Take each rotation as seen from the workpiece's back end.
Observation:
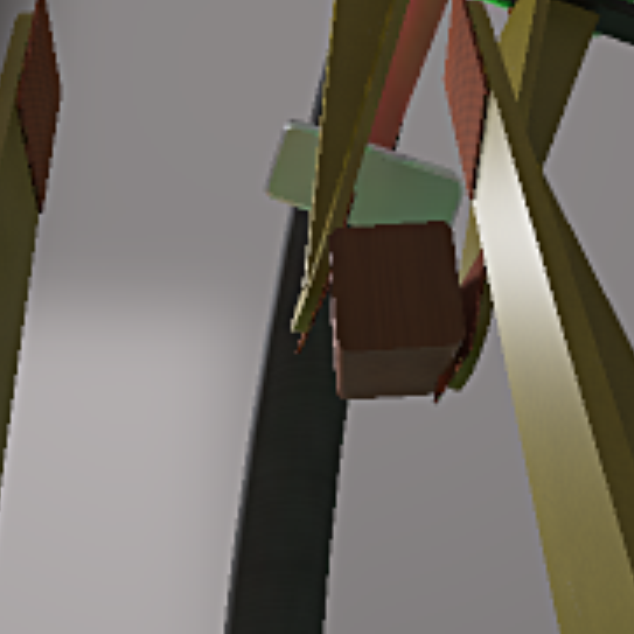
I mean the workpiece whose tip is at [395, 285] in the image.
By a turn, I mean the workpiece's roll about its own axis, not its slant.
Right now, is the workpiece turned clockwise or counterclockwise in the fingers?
Clockwise
